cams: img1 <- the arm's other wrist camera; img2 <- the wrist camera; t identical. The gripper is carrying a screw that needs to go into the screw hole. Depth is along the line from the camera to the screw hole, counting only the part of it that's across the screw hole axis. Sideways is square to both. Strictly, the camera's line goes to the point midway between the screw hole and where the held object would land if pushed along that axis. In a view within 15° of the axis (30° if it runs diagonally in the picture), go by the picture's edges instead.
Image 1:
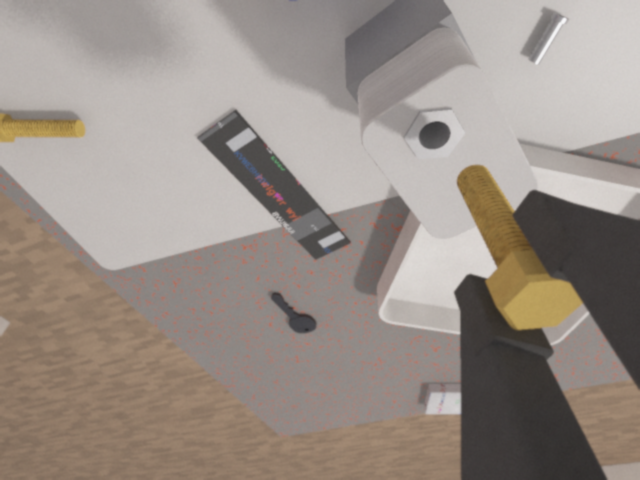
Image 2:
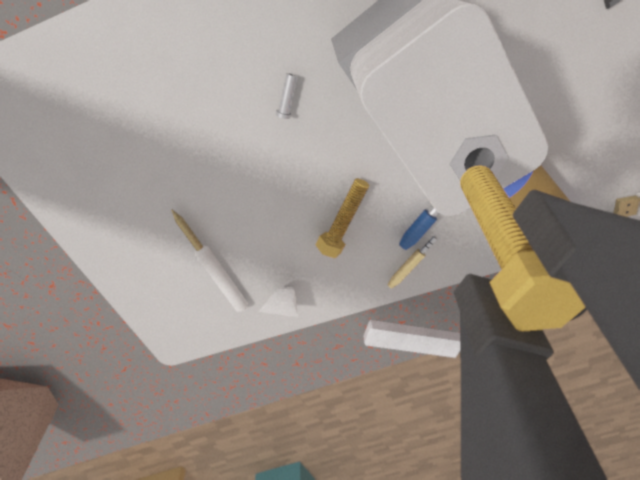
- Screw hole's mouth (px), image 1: [434, 135]
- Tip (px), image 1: [472, 178]
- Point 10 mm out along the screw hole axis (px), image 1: [439, 151]
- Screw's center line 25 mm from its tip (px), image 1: [500, 228]
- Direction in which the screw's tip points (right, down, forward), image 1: [0.00, -0.61, 0.79]
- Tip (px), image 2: [476, 179]
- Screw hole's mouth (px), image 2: [479, 161]
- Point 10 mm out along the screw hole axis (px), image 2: [490, 174]
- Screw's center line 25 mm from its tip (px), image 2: [504, 230]
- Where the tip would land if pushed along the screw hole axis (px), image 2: [456, 153]
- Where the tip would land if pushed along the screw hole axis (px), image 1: [458, 144]

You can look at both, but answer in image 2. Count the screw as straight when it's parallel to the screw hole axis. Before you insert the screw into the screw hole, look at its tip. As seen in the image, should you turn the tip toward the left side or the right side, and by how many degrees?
The left side, 2 degrees

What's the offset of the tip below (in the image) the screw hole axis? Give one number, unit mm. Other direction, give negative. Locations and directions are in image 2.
-2.9

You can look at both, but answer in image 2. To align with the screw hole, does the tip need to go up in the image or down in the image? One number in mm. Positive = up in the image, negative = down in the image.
-2.9

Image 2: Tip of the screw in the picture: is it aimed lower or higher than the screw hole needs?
higher

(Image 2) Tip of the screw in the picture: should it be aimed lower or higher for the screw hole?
lower
